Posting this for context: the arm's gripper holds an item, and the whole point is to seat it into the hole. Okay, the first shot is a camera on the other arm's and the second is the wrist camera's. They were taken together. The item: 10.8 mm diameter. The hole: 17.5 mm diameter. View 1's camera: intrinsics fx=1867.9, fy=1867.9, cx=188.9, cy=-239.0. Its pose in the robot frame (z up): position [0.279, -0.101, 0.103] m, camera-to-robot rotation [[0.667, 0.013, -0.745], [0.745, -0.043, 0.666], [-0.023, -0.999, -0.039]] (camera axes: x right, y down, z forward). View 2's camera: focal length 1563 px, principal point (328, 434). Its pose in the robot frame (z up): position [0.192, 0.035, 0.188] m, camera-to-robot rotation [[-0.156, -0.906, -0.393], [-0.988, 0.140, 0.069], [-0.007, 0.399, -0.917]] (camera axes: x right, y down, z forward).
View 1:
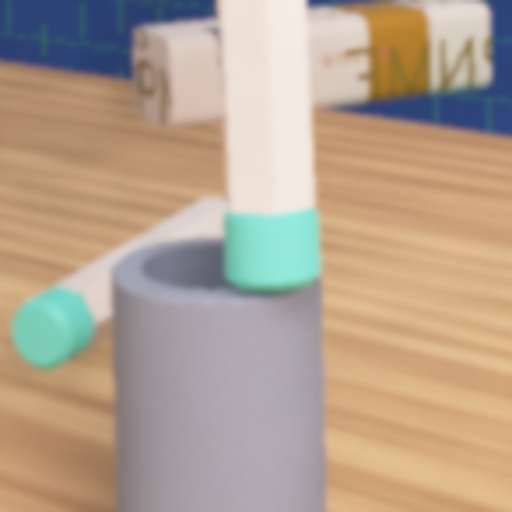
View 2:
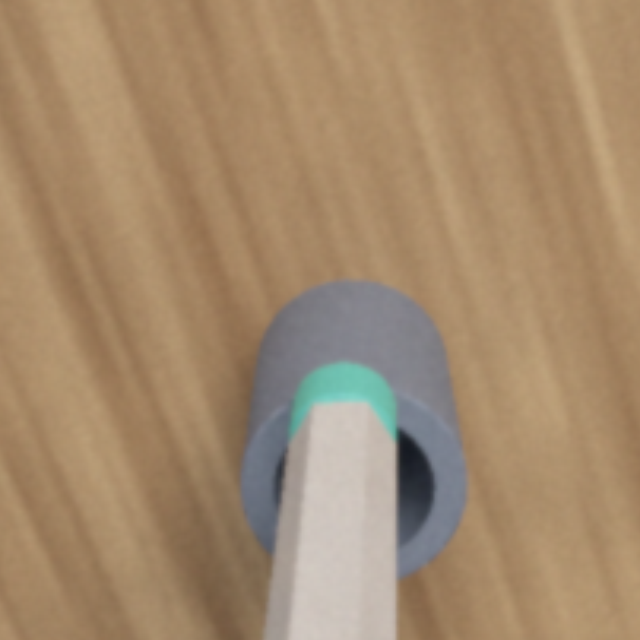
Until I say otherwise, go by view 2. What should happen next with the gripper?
Swing the item's tail end 5 deg to the near side, pivoting on its leading end. Move the item 10.2 mm to the far side. Then push it straight in.
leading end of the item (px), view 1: (273, 281)
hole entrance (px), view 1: (215, 266)
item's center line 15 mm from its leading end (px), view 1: (267, 147)
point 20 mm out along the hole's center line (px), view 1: (211, 96)
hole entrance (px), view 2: (354, 489)
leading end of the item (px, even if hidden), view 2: (344, 405)
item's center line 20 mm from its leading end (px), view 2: (338, 502)
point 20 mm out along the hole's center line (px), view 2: (355, 579)
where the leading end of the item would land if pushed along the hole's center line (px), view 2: (344, 403)
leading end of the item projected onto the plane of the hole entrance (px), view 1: (273, 286)
